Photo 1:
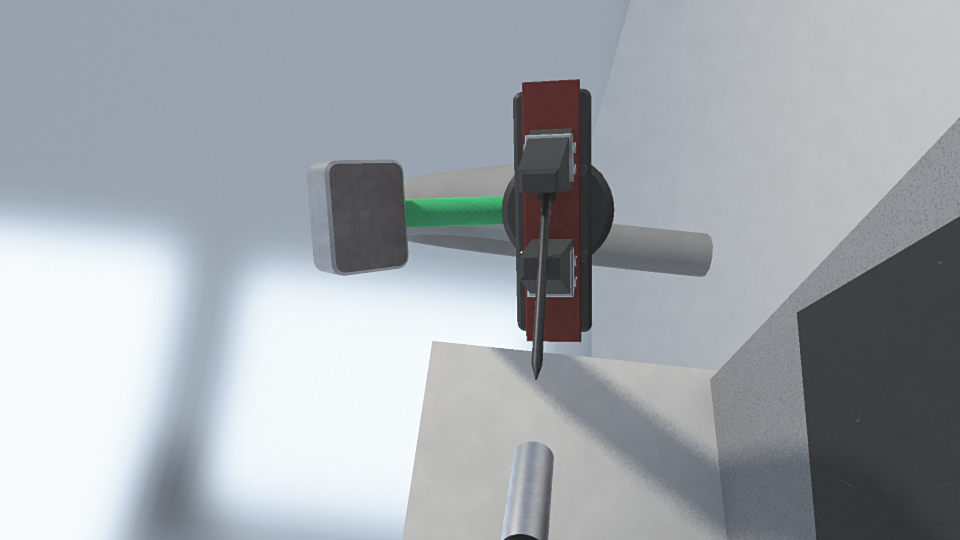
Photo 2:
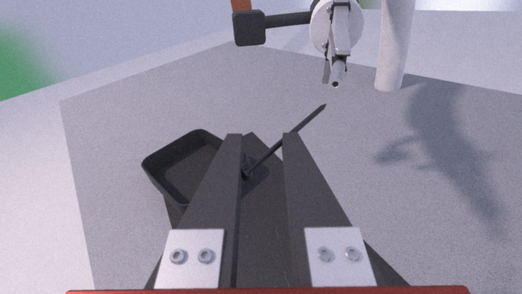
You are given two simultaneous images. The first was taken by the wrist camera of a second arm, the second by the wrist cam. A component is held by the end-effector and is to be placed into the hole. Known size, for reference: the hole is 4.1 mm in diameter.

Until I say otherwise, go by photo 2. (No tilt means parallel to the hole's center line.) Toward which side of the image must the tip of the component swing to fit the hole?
Left
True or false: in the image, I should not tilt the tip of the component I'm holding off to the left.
False
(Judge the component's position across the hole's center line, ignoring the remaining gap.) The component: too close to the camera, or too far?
Too close
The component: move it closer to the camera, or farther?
Farther
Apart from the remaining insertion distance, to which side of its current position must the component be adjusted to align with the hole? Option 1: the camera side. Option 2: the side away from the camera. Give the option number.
2
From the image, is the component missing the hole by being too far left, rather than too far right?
Yes
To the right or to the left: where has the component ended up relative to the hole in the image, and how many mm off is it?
To the left, 3 mm
